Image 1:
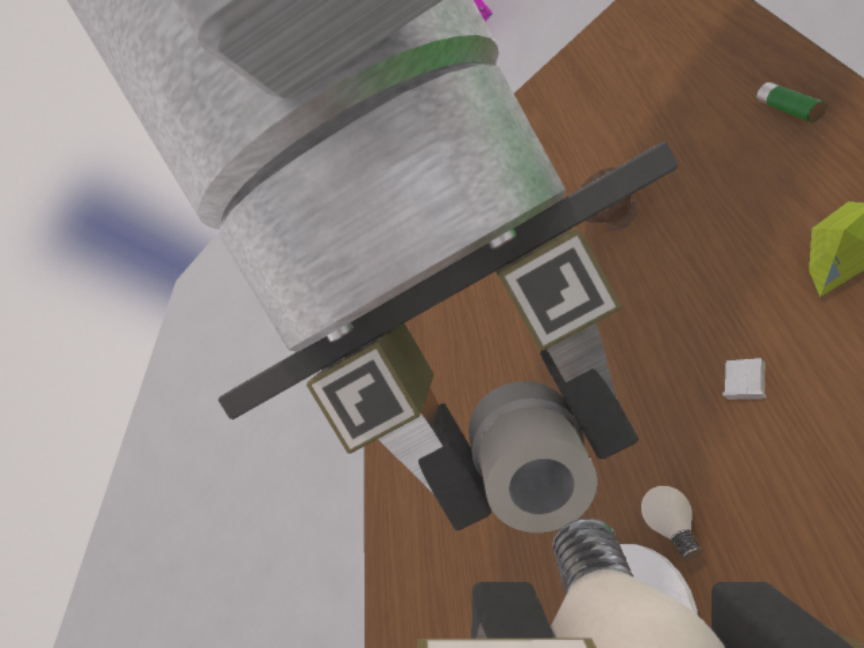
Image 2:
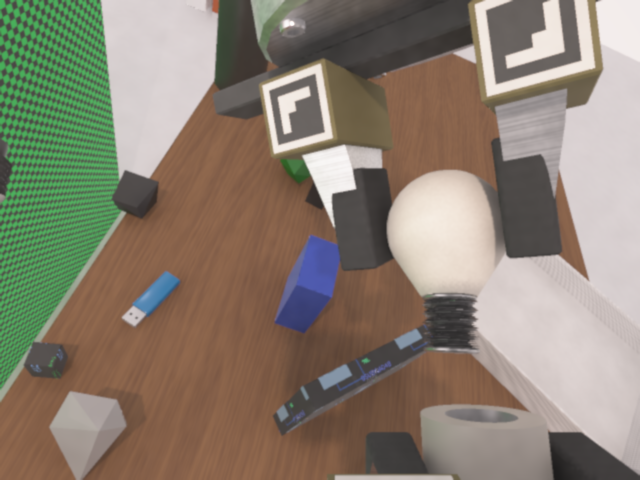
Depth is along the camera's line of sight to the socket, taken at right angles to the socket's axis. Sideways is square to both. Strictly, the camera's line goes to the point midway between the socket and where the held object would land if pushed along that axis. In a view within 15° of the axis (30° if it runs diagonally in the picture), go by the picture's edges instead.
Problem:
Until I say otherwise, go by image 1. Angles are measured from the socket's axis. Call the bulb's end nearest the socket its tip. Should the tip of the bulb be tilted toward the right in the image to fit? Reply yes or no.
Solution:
no
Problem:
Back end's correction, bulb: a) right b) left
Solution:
a
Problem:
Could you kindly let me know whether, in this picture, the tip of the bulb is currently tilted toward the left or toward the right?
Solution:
The tip is tilted toward the right.
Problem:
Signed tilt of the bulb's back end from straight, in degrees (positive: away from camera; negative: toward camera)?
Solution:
+4°
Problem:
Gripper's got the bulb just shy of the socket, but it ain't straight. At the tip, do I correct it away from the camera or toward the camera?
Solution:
Away
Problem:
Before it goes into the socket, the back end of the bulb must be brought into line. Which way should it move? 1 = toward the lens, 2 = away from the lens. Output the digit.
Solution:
1
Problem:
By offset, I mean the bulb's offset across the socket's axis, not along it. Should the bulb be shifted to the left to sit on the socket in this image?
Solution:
Yes
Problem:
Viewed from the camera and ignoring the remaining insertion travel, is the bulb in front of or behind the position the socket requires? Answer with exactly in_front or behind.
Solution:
behind
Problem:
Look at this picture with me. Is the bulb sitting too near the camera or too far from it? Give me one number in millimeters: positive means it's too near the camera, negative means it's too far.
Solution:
-5.5 mm
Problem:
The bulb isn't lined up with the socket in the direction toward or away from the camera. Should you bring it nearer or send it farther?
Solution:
Nearer
